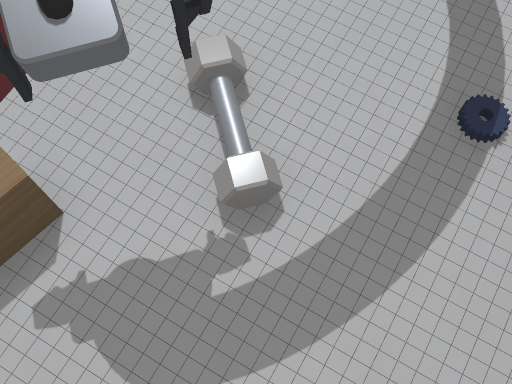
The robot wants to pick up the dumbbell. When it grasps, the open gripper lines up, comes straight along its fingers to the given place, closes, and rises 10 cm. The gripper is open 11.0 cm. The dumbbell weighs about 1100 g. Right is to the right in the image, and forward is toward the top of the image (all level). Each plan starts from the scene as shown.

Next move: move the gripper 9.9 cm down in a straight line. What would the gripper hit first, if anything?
Nothing

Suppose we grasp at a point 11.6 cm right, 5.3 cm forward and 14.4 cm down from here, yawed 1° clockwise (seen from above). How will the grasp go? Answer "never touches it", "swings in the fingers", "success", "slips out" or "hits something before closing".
success

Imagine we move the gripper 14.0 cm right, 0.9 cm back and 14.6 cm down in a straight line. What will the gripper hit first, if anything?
The dumbbell
